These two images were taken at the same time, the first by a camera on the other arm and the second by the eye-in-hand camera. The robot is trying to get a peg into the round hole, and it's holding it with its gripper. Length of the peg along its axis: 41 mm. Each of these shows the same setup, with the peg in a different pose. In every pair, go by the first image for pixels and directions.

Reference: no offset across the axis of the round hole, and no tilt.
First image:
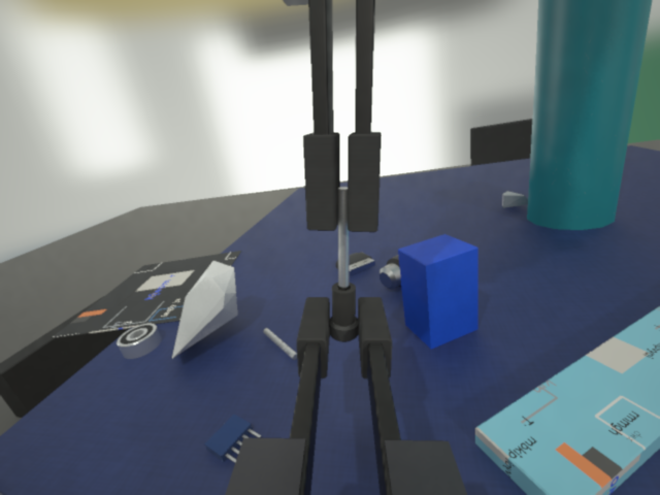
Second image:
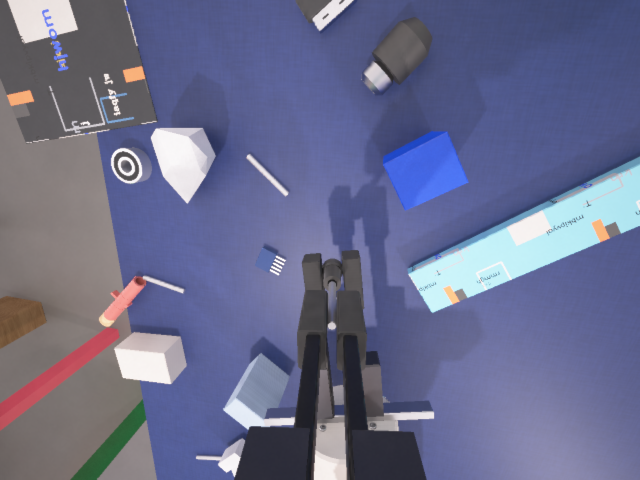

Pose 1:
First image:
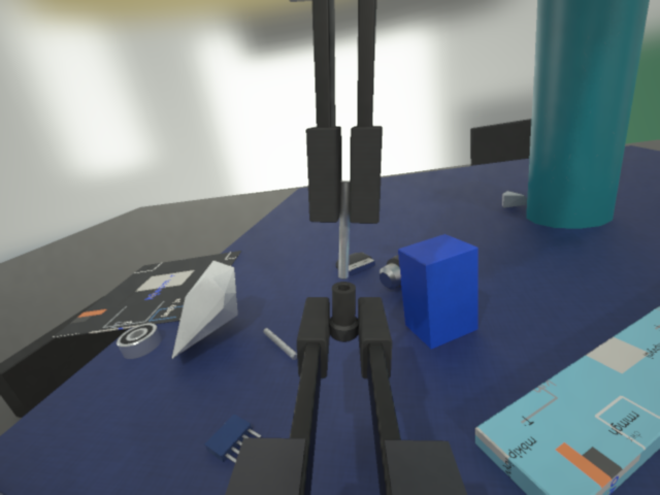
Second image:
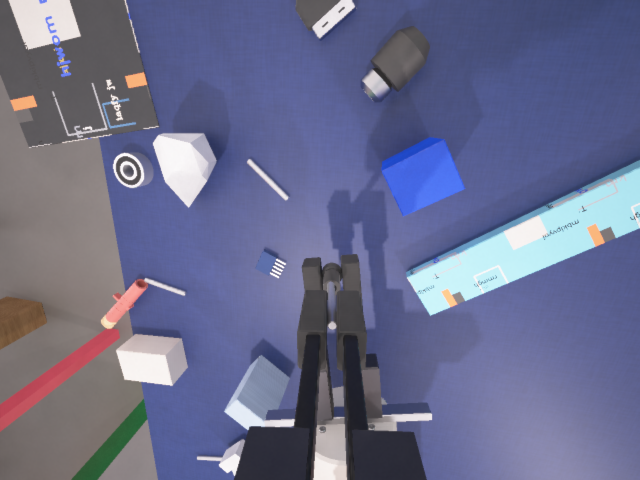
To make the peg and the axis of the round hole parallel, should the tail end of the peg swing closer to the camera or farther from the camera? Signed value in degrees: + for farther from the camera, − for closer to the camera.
0.0
